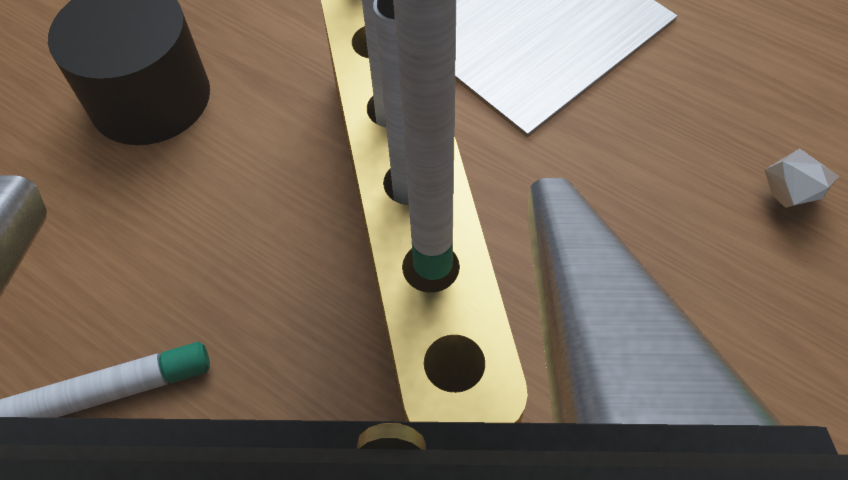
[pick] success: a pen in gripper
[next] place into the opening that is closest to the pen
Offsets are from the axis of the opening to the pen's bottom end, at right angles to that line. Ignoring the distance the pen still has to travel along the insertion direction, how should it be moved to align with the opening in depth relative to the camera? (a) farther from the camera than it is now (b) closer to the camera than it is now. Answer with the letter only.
a
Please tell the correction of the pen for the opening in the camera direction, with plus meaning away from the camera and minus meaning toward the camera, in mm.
+0.8 mm
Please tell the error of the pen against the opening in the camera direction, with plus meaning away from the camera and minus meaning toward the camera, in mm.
-0.8 mm
